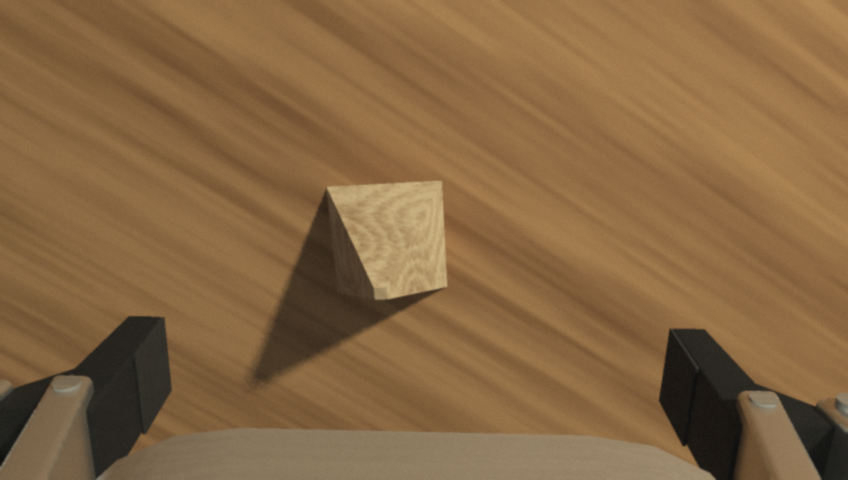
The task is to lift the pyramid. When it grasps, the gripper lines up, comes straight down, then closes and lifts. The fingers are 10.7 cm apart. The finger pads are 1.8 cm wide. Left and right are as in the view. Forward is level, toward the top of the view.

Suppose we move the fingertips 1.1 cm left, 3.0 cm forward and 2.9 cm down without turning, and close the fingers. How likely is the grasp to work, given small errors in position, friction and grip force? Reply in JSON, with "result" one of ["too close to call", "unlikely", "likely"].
{"result": "unlikely"}

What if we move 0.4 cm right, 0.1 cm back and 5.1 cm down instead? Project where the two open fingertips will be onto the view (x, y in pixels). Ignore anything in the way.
(240, 269) and (622, 278)

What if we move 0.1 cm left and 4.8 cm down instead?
(220, 269) and (609, 278)

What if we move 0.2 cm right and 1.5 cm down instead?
(199, 322) and (654, 332)

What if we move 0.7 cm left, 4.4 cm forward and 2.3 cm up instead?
(51, 187) and (689, 202)

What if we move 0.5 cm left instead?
(146, 353) and (641, 365)
